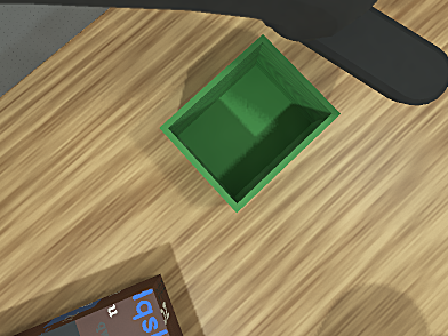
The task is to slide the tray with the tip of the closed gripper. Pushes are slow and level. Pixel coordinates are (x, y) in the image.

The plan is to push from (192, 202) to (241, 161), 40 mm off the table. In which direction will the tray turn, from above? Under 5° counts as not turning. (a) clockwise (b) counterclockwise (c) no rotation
b
